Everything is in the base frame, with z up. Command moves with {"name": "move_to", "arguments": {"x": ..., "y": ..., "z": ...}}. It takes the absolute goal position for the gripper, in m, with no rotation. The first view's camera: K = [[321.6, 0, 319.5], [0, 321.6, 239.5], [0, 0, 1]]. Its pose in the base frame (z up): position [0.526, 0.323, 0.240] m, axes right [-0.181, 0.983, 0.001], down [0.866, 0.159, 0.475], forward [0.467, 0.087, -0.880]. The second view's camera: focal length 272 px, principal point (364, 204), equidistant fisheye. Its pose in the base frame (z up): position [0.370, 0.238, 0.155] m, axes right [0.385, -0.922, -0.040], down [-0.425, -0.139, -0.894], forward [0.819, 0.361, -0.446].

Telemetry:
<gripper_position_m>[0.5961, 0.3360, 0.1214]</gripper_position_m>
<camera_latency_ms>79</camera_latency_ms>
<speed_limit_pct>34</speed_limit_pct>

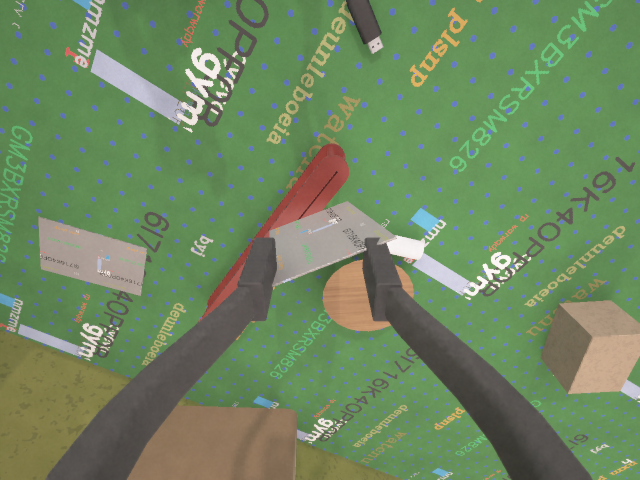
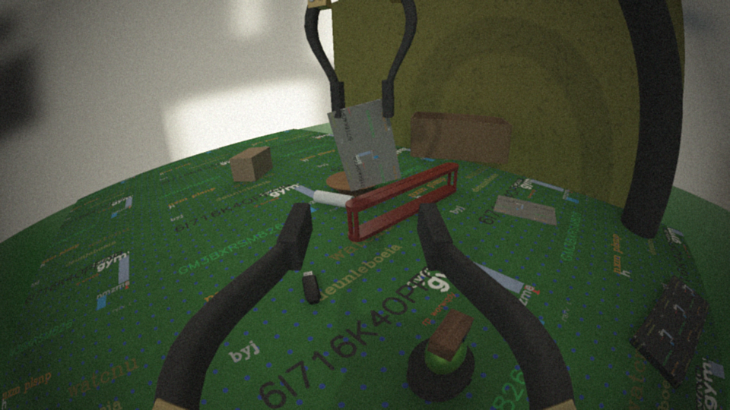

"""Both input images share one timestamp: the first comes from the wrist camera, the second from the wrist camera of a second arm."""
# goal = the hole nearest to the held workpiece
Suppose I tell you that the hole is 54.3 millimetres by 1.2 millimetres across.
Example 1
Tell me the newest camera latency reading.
79 ms
